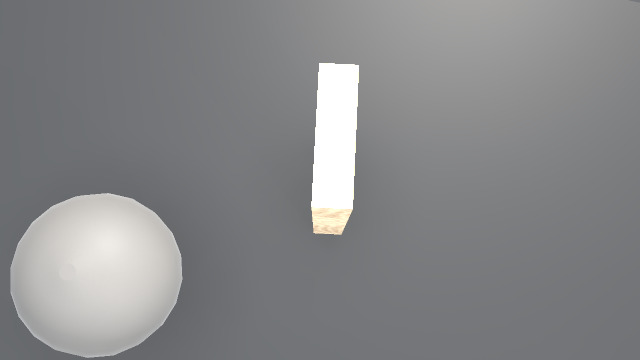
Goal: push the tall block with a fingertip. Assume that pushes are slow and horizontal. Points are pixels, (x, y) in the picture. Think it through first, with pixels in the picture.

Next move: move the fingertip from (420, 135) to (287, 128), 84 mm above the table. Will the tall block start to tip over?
Center of mass: (332, 164)
The push is 84 mm up, and the edge of the base is 7 mm past the center of mass.
Tipping takes table friction over about 0.1, and most tables have more.
Answer: Yes
